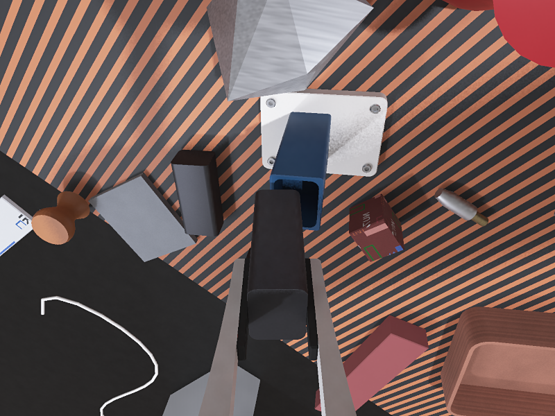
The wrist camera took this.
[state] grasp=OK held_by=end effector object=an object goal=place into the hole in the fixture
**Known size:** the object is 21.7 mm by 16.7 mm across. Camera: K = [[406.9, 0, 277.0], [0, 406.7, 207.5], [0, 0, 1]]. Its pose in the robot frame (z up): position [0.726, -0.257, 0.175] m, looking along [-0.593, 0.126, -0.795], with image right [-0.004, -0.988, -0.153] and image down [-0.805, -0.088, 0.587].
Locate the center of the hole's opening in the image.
(295, 204)
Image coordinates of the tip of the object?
(277, 213)
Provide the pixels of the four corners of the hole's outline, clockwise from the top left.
(273, 178), (319, 182), (316, 228), (273, 224)
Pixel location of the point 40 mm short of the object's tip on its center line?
(277, 291)
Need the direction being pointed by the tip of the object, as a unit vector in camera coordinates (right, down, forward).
[0.00, -0.58, 0.81]
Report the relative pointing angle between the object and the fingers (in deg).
0°
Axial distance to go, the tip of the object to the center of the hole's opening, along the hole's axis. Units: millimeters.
7 mm
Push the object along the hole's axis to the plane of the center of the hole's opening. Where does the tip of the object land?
(280, 203)
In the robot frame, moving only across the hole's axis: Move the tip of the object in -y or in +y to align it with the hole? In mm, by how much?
-y, 6 mm
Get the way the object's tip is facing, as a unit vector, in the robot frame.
[-0.02, 0.15, -0.99]
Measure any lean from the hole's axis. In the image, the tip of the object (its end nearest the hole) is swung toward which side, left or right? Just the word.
left
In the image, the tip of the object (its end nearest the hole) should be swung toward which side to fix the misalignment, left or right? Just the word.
right
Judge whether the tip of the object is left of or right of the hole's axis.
Left
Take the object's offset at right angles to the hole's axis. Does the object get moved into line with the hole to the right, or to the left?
right
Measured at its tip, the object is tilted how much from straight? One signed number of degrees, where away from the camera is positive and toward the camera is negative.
+2°
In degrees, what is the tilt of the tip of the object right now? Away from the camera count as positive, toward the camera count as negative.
+2°
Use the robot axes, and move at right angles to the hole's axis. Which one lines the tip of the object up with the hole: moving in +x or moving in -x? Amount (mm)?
0 mm
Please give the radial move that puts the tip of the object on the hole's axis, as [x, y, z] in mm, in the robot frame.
[0.1, -6.2, 0.0]
